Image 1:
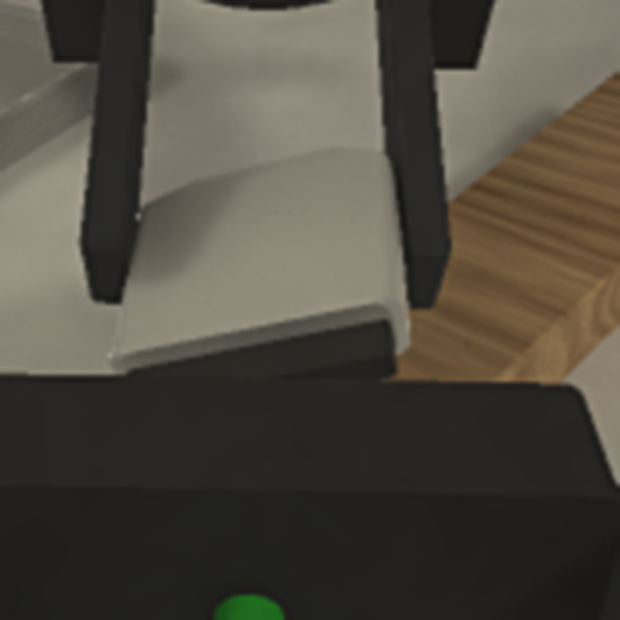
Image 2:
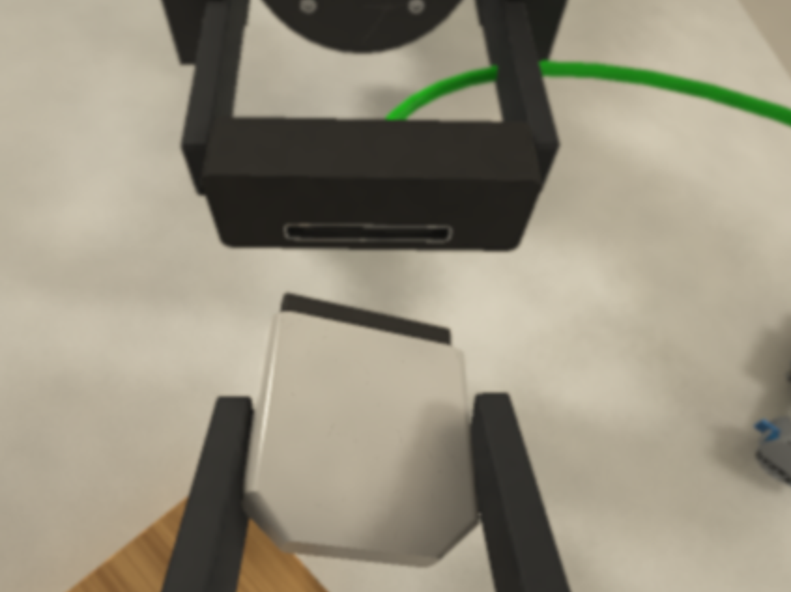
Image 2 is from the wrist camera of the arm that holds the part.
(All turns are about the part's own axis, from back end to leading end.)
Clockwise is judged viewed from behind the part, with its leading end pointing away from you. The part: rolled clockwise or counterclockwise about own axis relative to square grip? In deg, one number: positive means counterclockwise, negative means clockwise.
-18
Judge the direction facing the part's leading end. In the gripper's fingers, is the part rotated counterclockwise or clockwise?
counterclockwise
